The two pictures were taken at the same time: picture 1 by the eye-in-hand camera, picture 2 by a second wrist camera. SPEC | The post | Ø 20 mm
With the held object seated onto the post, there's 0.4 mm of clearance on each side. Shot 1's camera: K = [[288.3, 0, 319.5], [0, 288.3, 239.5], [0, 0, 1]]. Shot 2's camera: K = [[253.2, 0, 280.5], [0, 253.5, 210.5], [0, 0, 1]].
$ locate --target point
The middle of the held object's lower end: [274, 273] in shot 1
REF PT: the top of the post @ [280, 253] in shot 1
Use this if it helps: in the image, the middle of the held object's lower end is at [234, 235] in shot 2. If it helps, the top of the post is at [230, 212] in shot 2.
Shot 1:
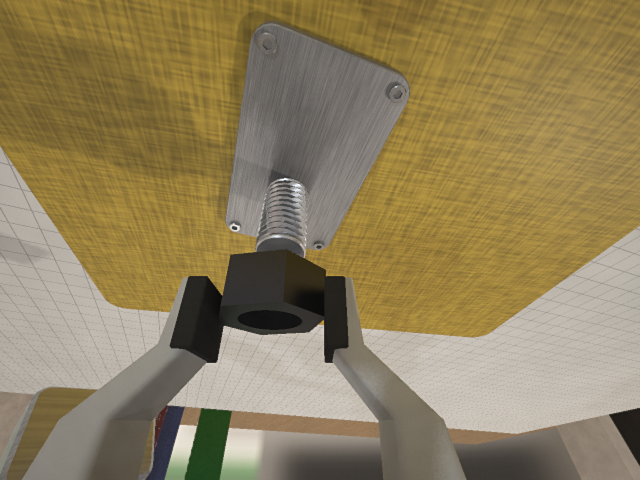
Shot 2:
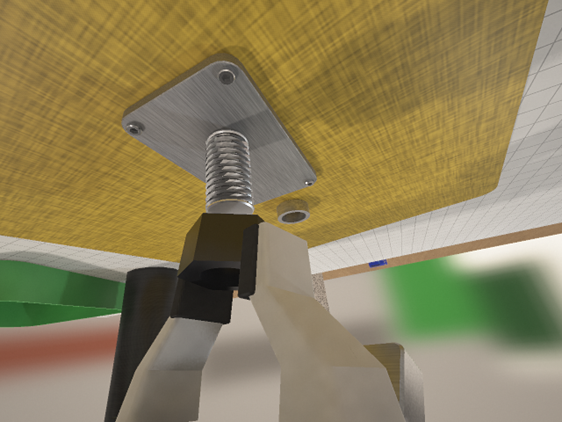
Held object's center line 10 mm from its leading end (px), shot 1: [272, 300]
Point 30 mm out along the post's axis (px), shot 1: [271, 327]
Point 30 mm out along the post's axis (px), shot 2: [233, 288]
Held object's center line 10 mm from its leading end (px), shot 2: [232, 259]
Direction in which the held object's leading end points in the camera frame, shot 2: [0.00, -0.84, 0.54]
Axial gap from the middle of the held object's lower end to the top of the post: 1.00 cm
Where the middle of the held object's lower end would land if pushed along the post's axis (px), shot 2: [233, 212]
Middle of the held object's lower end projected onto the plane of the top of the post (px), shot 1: [277, 252]
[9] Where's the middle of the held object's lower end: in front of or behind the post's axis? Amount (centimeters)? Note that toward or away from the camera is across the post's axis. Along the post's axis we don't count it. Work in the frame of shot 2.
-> 0.04 cm in front
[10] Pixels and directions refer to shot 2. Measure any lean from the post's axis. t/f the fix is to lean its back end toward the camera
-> false
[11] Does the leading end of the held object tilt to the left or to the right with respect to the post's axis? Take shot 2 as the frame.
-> Right
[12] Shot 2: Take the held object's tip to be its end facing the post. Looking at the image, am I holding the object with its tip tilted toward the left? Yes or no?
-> No
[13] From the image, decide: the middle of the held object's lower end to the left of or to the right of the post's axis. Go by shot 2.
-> Right
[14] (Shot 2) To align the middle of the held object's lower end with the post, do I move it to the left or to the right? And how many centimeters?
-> 0.13 cm left
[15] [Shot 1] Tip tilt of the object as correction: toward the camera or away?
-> As correction, the tip should be tilted 9.9° away from the camera.
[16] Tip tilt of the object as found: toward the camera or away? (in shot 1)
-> As found, the tip is tilted 9.9° toward the camera.
